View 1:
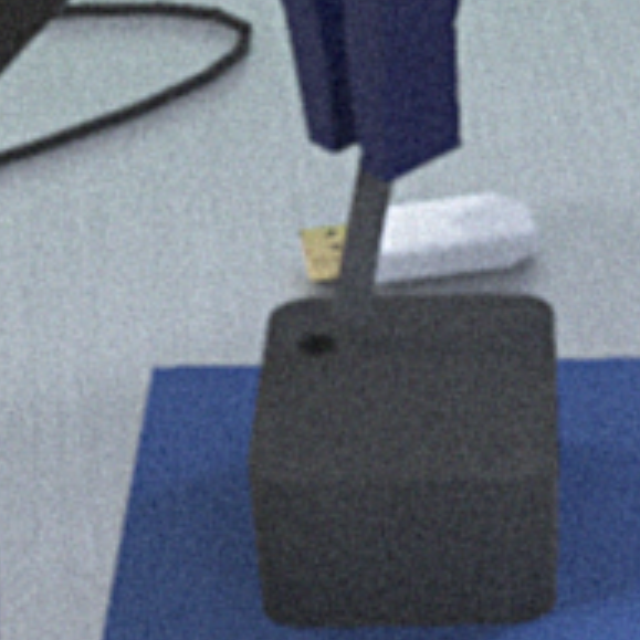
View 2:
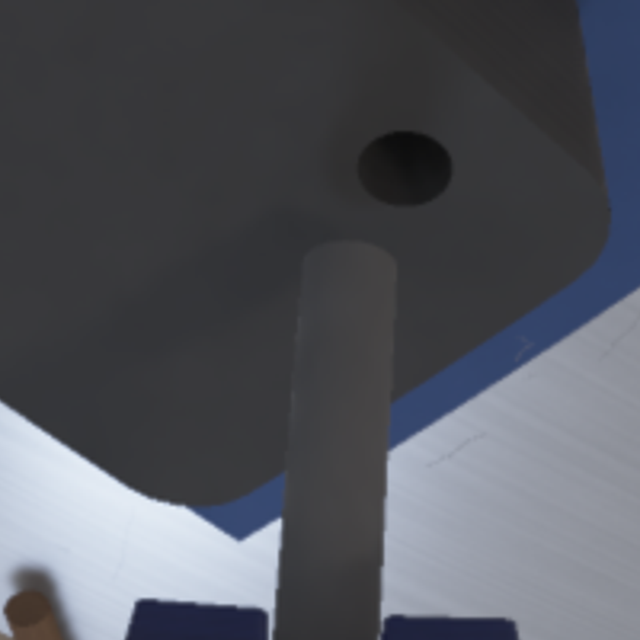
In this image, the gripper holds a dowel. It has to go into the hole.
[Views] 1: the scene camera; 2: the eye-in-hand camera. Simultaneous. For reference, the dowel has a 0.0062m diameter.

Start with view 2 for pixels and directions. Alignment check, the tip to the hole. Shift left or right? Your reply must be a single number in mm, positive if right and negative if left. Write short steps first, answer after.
Tip at [349, 265], hole at [405, 169]
Gap along the axis ≈ 4.8 mm
Pushed straight in, it lands at [352, 220]
Its miss has a component of 50.7 px left
Scale that way ≈ 14.73 px/mm
Offset = 50.7 / 14.73 = 3.4 mm
Final answer: 3.4
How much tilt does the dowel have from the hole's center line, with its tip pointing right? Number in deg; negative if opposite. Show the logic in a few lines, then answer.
Tip at [349, 265]
20 mm back along its center line: [332, 544]
If it were straight, that would be at [336, 491]
The difference has a component of 4.5 px left
At about 17.23 px/mm, that's 4.5 / 17.23 = 0.3 mm
Its rear end leans asin(0.3 / 20) = 1° that way, so its tip points right
Final answer: 1
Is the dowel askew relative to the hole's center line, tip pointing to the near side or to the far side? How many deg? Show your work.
Tip at [349, 265]
20 mm back along its center line: [332, 544]
If it were straight, that would be at [336, 491]
The difference has a component of 65.9 px to the far side
At about 10.73 px/mm, that's 65.9 / 10.73 = 6.1 mm
Its rear end leans asin(6.1 / 20) = 18° that way, so its tip points to the near side
Final answer: 18 deg to the near side
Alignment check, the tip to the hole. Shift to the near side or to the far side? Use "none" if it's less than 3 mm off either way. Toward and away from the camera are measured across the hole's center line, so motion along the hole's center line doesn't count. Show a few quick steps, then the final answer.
View 2: tip at [349, 265], hole at [405, 169]
View 1: tip at [349, 316], hole at [316, 344]
Let g be the gap along the axis, d the offset away from view 2's camera, and s the offset to the right in view 2
s ≈ -3.4 mm
In view 2 it looks 6.5 mm out along the axis: 0.61 g + 0.79 d + 0.02 s = 6.5
In view 1 it looks 4.2 mm out along the axis: 0.86 g + 0.31 d + 0.4 s = 4.2
Solving: g = 4.8 mm, d = 4.6 mm
Final answer: Near side
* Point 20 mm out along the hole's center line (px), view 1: [307, 236]
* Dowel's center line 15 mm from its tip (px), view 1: [365, 229]
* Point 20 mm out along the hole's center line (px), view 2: [401, 379]
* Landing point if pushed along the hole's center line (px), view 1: [350, 341]
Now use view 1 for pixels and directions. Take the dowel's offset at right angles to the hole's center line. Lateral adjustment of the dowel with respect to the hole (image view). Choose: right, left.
Left
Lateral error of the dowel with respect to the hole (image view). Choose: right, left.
Right
